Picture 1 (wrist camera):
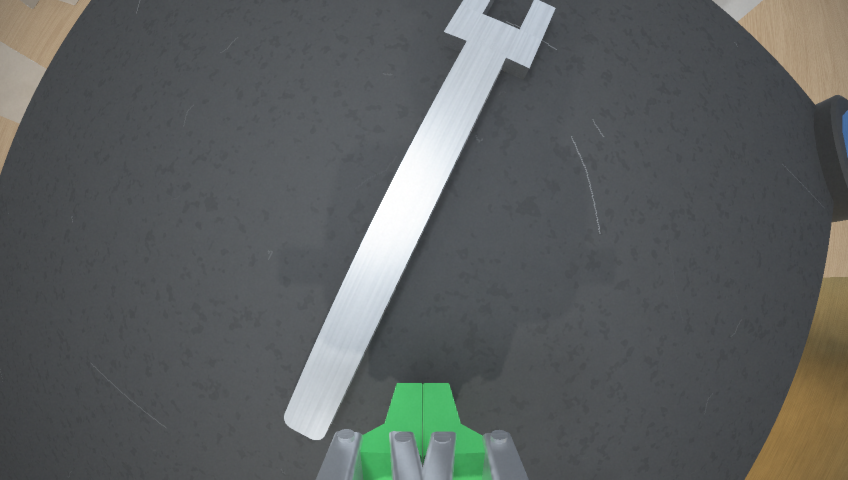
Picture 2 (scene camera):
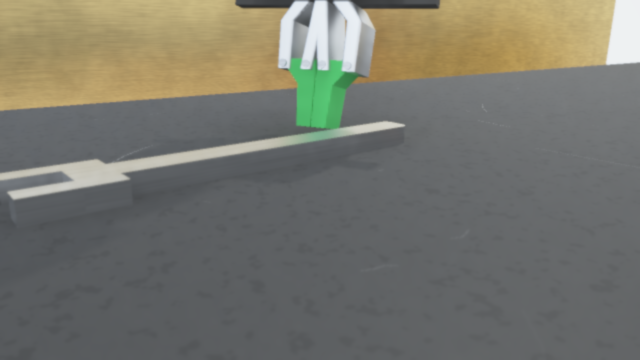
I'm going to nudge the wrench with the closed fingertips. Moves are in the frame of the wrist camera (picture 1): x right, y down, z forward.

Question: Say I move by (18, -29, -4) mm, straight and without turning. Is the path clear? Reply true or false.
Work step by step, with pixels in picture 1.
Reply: Path of the gripper's tip: (422, 407) to (475, 333)
Height above the table: 5 mm to 12 mm
Nothing is in the way.
Answer: true

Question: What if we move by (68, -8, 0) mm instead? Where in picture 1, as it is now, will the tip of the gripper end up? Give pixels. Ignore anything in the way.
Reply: (601, 376)
